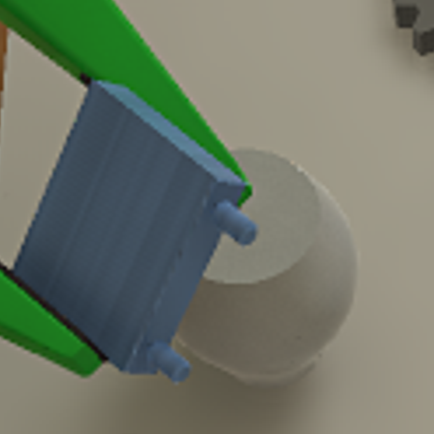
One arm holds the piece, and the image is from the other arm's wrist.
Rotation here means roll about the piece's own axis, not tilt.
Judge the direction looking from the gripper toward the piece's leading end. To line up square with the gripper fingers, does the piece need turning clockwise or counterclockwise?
counterclockwise

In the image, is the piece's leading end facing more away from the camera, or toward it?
toward

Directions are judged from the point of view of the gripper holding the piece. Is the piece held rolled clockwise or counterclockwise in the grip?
clockwise
